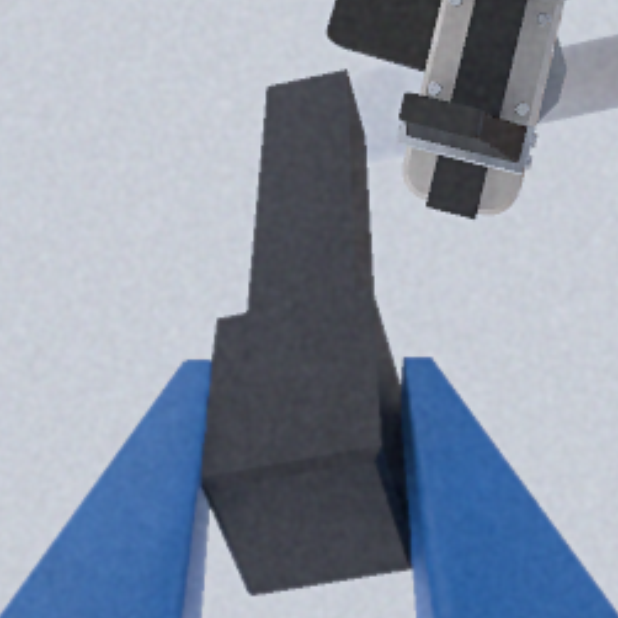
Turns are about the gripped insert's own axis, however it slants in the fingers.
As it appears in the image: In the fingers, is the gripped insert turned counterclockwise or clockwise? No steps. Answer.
counterclockwise

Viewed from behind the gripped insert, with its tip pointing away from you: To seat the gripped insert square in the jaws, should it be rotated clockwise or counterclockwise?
clockwise

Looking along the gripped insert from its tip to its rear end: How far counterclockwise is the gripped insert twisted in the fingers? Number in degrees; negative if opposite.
-14
